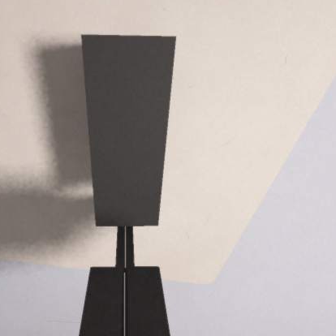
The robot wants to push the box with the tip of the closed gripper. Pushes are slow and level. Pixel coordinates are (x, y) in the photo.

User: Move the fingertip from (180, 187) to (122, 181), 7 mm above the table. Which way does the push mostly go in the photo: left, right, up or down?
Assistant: left

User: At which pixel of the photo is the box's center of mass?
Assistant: (127, 132)

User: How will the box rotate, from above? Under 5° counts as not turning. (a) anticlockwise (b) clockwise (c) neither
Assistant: b
